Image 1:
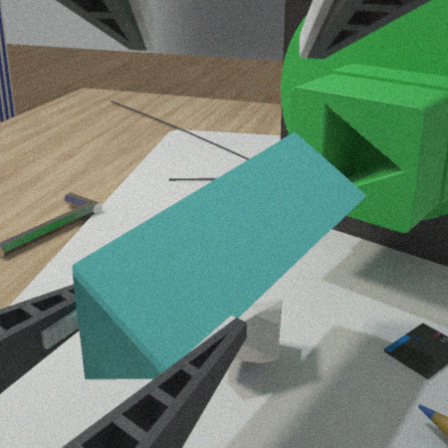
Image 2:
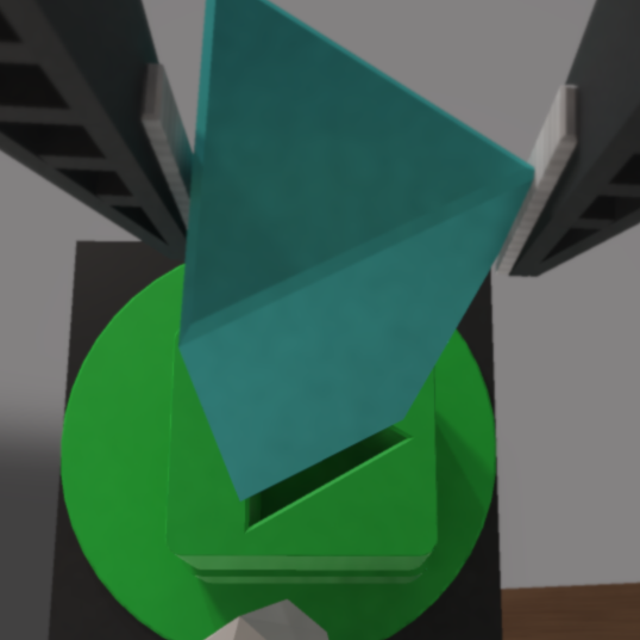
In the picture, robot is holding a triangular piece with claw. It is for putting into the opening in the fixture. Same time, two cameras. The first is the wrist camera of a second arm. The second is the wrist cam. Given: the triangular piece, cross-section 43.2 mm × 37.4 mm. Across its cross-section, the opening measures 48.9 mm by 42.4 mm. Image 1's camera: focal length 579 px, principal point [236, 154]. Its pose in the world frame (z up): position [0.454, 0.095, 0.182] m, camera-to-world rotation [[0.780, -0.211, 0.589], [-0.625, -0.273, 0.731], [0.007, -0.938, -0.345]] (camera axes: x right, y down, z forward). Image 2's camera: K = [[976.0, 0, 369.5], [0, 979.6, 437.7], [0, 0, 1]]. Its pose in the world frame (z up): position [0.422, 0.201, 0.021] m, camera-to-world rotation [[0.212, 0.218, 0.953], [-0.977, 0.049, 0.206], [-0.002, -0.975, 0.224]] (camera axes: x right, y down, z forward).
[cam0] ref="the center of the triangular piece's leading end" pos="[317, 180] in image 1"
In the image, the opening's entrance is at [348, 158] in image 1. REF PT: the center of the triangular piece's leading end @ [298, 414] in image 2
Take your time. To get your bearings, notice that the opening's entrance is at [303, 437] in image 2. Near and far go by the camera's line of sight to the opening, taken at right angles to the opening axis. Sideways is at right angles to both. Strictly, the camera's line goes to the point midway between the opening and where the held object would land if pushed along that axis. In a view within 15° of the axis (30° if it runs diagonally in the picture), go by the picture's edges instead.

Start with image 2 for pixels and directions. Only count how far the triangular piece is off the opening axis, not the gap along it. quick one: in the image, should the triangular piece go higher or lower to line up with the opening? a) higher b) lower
a

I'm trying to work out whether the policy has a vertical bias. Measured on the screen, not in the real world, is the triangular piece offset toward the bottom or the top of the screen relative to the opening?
Bottom

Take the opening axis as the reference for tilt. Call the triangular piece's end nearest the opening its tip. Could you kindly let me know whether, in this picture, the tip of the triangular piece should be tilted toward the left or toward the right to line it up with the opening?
The tip should be tilted toward the right.

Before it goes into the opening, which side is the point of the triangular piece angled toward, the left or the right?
It's angled toward the left.

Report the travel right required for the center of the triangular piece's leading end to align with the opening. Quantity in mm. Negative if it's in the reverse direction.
-0.1

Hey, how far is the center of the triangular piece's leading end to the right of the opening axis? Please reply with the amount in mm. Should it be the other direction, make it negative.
0.1

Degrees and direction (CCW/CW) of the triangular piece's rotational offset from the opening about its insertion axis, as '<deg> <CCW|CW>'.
2 CW

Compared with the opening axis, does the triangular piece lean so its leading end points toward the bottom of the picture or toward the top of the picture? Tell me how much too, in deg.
Up, 2 degrees

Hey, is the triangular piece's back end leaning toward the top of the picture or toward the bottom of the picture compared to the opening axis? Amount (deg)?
Down, 2 degrees
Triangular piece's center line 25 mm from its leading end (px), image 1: [290, 200]
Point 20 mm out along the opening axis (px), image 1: [328, 169]
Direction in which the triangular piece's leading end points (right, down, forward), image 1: [0.56, -0.32, 0.76]
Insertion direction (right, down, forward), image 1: [0.61, -0.27, 0.75]
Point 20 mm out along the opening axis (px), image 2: [300, 418]
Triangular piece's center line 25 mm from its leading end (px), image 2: [300, 390]
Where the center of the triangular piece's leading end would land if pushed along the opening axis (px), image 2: [303, 443]
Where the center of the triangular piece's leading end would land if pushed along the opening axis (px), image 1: [348, 161]
